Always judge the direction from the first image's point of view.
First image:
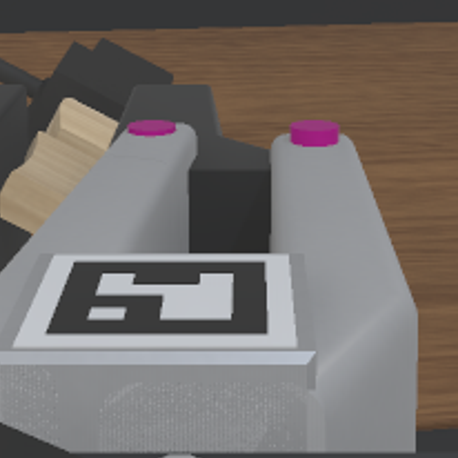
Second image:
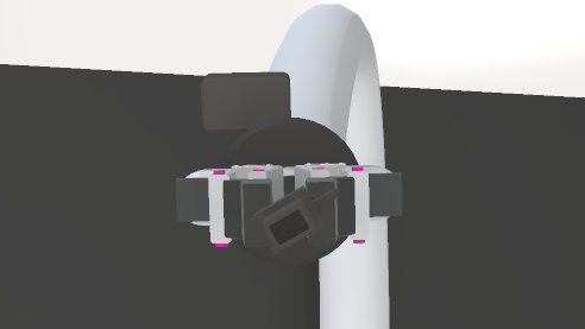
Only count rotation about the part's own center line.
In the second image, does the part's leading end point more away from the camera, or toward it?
toward

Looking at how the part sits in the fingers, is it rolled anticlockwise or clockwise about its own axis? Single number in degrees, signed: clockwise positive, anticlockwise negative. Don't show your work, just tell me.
28.3
